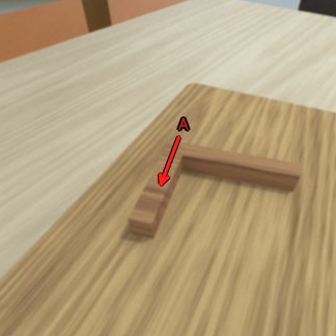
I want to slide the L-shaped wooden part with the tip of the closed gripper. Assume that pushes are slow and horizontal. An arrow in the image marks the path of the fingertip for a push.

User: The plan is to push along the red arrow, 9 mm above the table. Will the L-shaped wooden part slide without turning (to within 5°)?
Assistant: No.
